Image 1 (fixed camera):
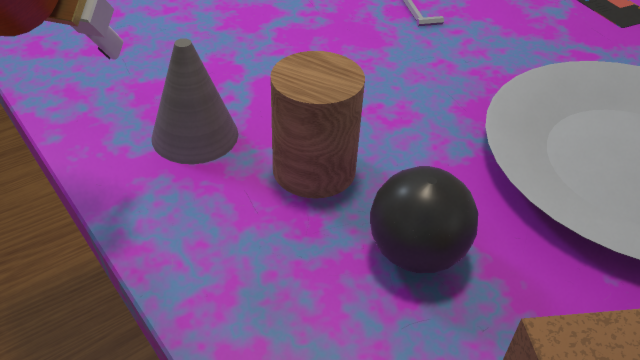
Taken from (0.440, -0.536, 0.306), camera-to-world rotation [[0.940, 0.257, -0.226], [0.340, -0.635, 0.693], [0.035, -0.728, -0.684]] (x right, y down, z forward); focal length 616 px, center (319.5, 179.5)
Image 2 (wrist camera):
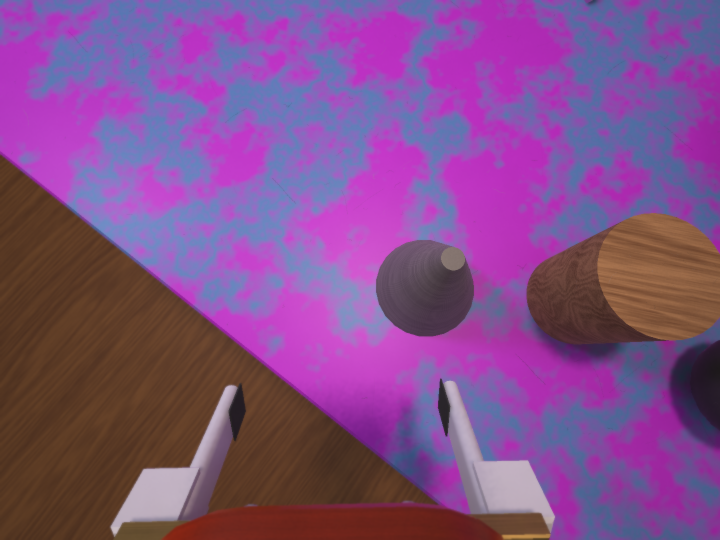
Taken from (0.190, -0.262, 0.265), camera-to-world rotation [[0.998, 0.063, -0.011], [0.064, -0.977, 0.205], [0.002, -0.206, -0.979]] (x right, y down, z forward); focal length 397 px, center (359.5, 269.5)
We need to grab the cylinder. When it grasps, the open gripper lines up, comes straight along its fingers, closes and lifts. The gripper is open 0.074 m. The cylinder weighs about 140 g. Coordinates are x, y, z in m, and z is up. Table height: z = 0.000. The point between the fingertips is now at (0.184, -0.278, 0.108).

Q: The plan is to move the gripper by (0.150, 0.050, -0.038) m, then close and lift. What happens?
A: It's held firmly, and lifts cleanly.

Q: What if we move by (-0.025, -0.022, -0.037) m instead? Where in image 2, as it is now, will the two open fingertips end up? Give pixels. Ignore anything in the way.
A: (206, 435) and (367, 431)

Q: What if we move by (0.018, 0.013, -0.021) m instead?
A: (301, 362) and (470, 359)

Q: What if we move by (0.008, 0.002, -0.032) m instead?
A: (282, 387) and (442, 383)

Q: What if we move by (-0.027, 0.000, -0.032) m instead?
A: (205, 385) and (366, 382)

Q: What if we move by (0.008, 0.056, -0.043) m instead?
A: (296, 276) and (440, 273)

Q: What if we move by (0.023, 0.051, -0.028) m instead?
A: (322, 281) and (478, 278)
